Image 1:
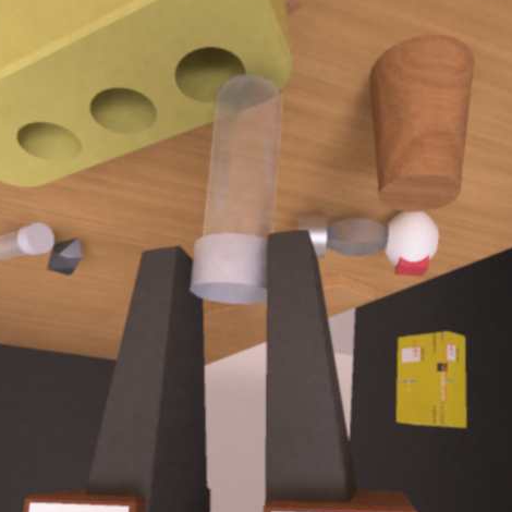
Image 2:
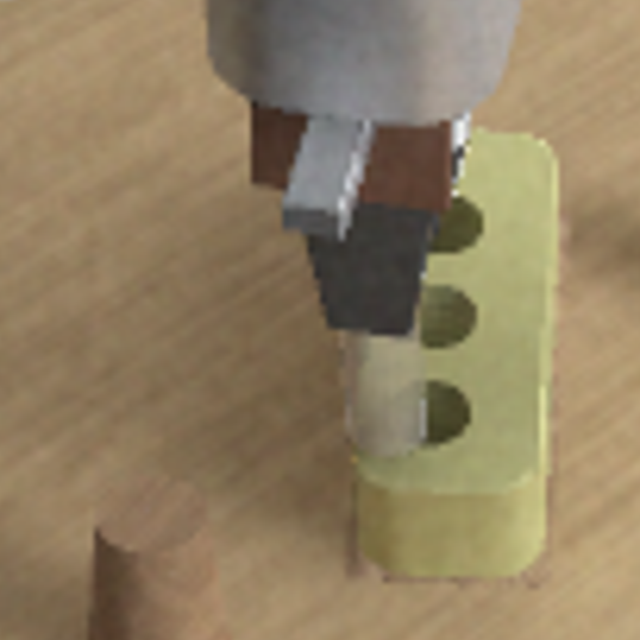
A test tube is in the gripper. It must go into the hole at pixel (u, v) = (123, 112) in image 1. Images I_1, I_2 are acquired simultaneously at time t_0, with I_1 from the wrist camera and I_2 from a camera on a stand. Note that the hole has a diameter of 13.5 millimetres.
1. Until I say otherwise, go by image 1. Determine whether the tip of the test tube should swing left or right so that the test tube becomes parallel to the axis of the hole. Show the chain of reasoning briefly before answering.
Tip at (250, 94)
30 mm back along its center line: (238, 237)
If it were straight, that would be at (262, 230)
The difference has a component of 22.4 px left
At about 5.53 px/mm, that's 22.4 / 5.53 = 4.1 mm
Its tail end leans asin(4.1 / 30) = 8° that way, so its tip points right
=> left

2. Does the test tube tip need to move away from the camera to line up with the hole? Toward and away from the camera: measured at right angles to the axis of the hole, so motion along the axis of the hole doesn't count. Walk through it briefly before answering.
Image 1: tip at (250, 94), hole at (123, 112)
Image 2: tip at (387, 433), hole at (437, 316)
Let g be the gap along the axis, d the offset away from image 1's camera, and s the offset to the right in image 1
s ≈ 25.5 mm
In image 1 it looks -5.8 mm out along the axis: 0.76 g + 0.65 d - 0.1 s = -5.8
In image 2 it looks -8.6 mm across the axis (right is positive): -0.84 d - 0.54 s = -8.6
Solving: g = 1.0 mm, d = -6.2 mm
=> yes

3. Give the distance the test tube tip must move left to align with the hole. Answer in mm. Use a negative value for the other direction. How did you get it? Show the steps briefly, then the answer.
Tip at (250, 94), hole at (123, 112)
Gap along the axis ≈ 1.2 mm
Pushed straight in, it lands at (249, 89)
Its miss has a component of 126.8 px right
Scale that way ≈ 4.97 px/mm
Offset = 126.8 / 4.97 = 25.5 mm
=> 25.5

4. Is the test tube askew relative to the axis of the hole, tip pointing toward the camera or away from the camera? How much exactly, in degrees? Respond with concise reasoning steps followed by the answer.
If it were straight, the test tube would be seen about 47° from end-on
It's seen about 53° from end-on
Its tail end leans 53 - 47 = 6° away from the camera, so its tip points toward the camera
=> toward, 6°
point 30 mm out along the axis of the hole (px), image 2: (433, 194)
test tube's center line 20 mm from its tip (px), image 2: (380, 337)
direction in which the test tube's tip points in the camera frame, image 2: [0.07, 0.83, 0.56]
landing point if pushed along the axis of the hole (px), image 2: (387, 438)
